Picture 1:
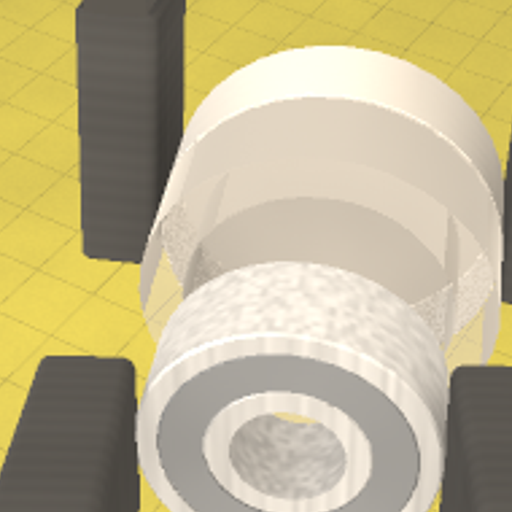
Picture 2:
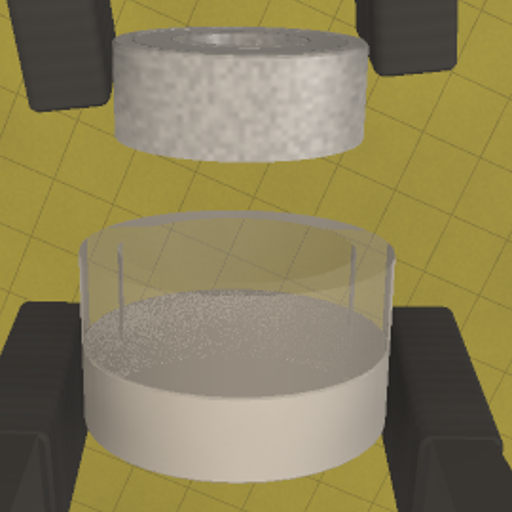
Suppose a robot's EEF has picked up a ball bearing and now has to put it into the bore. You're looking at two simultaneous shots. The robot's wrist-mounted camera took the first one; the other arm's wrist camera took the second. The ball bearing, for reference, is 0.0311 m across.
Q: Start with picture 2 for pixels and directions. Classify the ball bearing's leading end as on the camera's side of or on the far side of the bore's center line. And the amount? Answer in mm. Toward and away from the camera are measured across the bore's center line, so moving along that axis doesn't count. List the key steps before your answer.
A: Picture 2: leading end at (239, 133), bore at (237, 246)
Picture 1: leading end at (302, 382), bore at (318, 310)
Let g be the gap along the axis, d the offset away from picture 2's camera, and s the offset to the right in picture 2
s ≈ 0.1 mm
In picture 2 it looks 14.2 mm out along the axis: 0.96 g + 0.27 d = 14.2
In picture 1 it looks 7.8 mm out along the axis: 0.65 g + 0.76 d + 0.07 s = 7.8
Solving: g = 15.7 mm, d = -3.2 mm
Answer: camera's side, 3.2 mm
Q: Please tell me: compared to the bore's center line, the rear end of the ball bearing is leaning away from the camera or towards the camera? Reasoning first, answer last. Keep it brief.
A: If it were straight, the ball bearing would be seen about 81° from end-on
It's seen about 78° from end-on
Its rear end leans 81 - 78 = 3° towards the camera, so its leading end points away from the camera
Answer: towards
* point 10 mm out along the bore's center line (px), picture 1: (307, 367)
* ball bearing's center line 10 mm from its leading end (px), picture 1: (289, 446)
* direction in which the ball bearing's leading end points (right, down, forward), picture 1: [0.10, -0.63, 0.77]
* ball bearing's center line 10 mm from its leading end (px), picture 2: (240, 52)
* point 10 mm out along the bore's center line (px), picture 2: (238, 172)
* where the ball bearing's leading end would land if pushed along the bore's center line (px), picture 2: (237, 253)
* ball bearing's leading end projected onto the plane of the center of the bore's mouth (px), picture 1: (318, 289)
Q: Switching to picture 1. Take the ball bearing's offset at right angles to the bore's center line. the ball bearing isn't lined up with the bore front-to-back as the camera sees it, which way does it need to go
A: back, away from the camera
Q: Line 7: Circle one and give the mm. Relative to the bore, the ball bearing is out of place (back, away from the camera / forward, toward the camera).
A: Forward, toward the camera, 3.0 mm
